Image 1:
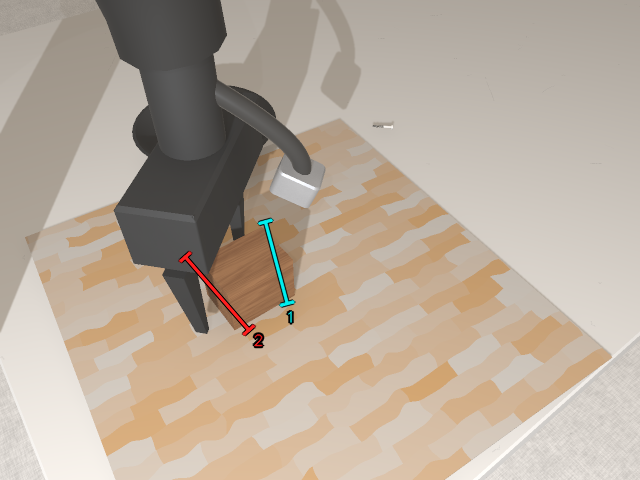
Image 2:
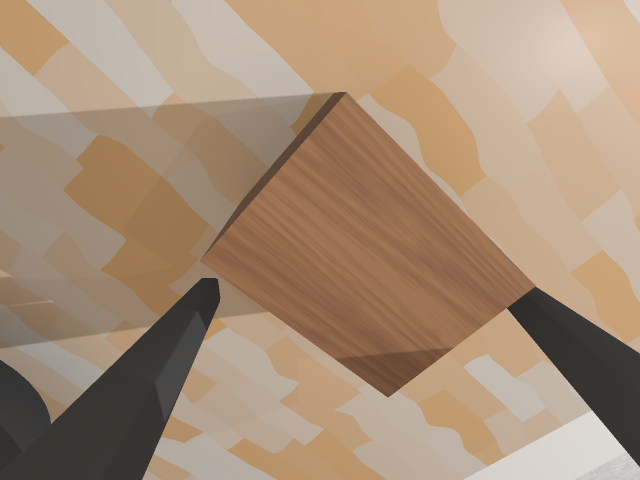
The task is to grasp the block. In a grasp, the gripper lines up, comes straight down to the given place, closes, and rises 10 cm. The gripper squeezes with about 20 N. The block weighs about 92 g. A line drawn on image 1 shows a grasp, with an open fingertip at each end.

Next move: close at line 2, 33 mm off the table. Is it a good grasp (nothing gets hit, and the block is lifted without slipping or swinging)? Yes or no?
Yes
